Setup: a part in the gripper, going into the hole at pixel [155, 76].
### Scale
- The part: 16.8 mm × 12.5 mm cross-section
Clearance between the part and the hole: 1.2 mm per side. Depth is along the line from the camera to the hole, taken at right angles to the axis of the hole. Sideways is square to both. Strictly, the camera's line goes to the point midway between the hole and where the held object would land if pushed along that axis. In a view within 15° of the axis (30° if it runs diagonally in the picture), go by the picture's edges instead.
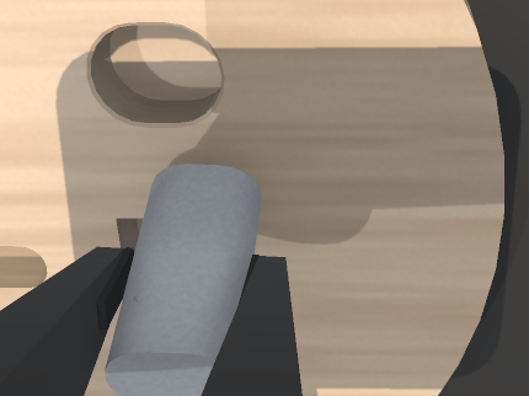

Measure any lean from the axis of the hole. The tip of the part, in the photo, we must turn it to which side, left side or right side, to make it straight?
right

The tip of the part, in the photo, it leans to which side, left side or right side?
left

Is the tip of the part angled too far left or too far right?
Too far left

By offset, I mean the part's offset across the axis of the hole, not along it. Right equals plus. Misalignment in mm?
15 mm

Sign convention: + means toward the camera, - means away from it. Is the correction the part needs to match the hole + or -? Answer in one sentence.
The correction is +.

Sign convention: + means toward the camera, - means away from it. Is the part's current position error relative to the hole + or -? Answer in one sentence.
The error is -.

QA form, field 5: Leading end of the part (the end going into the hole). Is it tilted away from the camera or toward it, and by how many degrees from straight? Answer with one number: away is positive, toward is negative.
-16°

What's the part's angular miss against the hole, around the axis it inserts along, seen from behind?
3 degrees clockwise
